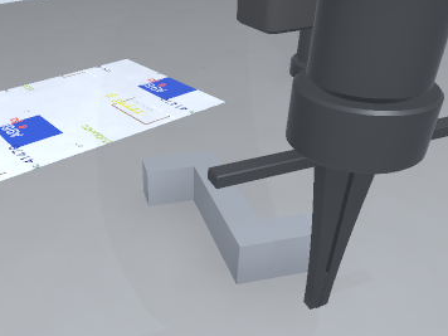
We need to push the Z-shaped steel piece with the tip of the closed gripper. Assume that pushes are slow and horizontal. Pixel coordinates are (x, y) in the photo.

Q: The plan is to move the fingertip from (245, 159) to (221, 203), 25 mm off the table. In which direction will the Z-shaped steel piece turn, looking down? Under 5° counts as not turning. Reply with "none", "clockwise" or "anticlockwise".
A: anticlockwise
